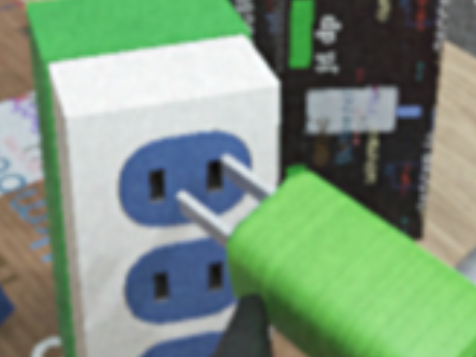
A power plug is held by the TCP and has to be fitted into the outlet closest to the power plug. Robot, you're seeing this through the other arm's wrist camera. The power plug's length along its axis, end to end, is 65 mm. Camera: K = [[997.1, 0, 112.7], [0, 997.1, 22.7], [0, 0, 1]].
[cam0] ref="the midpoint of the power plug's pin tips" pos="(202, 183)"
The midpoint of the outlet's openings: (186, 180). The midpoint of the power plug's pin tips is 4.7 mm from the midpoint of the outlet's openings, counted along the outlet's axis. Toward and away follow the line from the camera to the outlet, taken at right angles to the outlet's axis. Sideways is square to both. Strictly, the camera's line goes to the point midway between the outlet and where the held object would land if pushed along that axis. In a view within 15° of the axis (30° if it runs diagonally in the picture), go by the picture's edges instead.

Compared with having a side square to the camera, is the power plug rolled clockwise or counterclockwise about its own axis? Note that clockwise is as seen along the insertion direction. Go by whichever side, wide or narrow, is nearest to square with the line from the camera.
clockwise

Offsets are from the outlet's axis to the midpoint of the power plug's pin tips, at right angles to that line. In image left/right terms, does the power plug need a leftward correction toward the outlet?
Yes

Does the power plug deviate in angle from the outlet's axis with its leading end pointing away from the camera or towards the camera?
towards

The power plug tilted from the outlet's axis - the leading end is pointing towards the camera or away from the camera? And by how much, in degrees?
towards, 17°

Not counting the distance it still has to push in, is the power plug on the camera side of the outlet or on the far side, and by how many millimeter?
On the camera side, 1.3 mm.

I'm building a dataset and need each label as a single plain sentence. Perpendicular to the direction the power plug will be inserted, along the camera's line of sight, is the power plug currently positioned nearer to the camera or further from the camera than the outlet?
It is positioned nearer to the camera.

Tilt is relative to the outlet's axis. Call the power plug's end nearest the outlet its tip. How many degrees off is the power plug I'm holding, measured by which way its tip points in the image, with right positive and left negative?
-23°

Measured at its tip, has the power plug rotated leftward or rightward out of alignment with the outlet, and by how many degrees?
Leftward, 23°

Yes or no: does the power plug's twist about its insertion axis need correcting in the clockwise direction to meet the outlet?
Yes

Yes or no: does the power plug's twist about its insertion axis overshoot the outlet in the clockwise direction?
No
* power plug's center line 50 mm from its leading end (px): (400, 331)
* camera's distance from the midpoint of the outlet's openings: 21.6 cm
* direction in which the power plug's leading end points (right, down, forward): [-0.64, -0.42, 0.64]
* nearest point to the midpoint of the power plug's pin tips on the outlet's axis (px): (192, 193)
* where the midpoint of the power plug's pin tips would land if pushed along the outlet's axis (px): (196, 170)
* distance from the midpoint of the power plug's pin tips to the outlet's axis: 3.3 mm
